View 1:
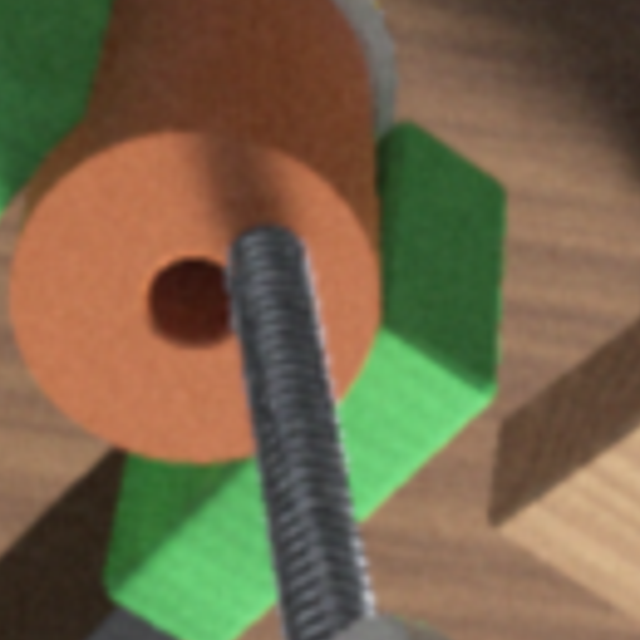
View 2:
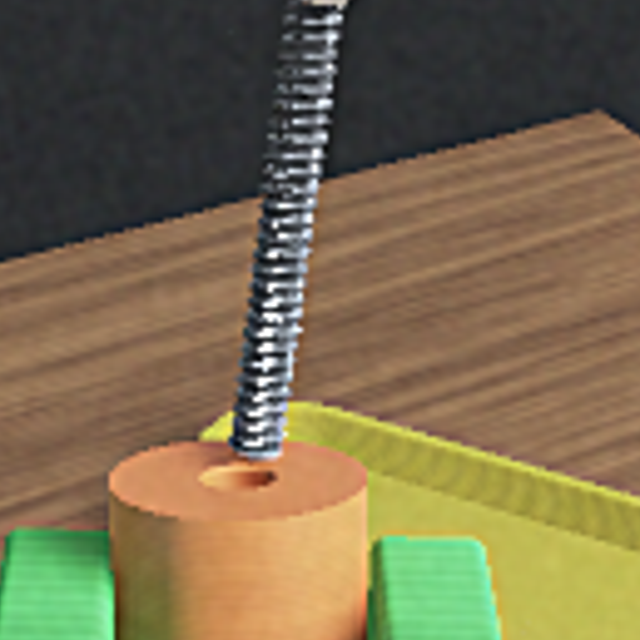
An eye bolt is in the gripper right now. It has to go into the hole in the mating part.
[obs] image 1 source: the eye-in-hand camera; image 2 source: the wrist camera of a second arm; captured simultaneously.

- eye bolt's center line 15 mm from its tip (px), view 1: (297, 438)

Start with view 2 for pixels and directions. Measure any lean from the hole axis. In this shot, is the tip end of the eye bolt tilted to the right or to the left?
It's tilted to the left.
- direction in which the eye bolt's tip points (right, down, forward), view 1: [-0.10, -0.59, 0.80]
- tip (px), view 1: (266, 256)

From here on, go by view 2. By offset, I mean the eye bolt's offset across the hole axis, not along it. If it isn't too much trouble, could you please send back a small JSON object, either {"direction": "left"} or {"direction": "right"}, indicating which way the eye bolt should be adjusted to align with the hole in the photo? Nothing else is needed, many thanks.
{"direction": "left"}

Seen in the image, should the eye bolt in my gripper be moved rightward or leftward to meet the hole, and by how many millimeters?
Leftward, 1 mm

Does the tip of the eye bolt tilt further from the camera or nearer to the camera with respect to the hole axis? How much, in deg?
further, 1°
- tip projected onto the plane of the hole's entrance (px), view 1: (266, 252)
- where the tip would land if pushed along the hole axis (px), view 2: (254, 457)
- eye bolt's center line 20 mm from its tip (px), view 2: (292, 172)

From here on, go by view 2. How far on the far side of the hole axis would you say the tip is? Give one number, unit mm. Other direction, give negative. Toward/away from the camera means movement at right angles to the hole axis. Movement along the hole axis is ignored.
+4

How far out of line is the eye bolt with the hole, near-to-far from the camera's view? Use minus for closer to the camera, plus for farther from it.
+4 mm
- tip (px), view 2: (254, 452)
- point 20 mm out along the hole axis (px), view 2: (233, 187)
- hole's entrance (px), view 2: (238, 476)
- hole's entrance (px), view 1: (194, 301)
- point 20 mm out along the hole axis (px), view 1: (179, 517)
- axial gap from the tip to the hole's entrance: 0 mm

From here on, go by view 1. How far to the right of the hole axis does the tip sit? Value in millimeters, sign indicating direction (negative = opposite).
+3

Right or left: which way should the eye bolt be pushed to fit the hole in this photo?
It should be pushed to the left.

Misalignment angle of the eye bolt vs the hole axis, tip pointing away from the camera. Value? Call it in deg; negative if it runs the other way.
-5

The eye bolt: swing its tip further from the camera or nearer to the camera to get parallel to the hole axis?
further
